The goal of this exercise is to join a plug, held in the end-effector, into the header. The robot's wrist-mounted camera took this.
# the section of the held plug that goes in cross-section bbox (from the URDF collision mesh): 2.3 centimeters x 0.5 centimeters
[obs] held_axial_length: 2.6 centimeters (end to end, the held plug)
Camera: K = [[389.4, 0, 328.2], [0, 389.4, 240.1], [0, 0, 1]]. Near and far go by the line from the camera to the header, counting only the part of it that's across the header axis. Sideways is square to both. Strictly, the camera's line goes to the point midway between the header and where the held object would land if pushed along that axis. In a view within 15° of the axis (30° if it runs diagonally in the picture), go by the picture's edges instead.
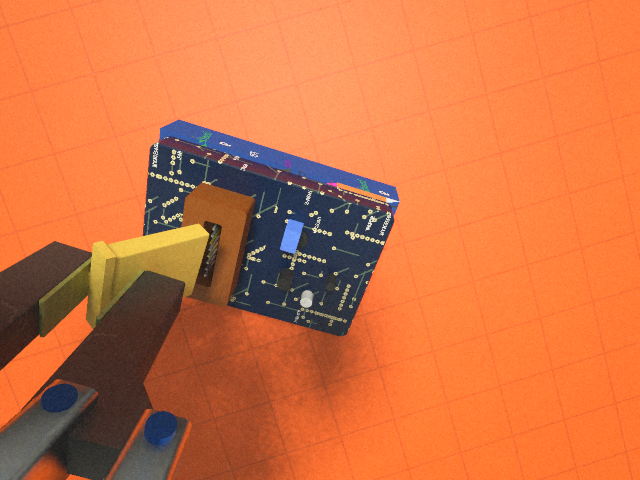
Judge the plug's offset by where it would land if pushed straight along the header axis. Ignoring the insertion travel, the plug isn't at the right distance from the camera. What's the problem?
It's too close to the camera.

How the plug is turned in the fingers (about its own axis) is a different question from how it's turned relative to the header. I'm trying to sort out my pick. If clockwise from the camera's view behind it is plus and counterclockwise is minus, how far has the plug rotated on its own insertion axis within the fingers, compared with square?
5°

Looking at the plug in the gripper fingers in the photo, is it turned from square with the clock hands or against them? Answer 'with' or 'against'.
with

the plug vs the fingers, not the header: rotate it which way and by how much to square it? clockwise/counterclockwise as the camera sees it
counterclockwise, 5°

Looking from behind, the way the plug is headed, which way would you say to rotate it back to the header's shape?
Counterclockwise.

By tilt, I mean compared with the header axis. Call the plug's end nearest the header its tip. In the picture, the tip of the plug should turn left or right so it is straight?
left
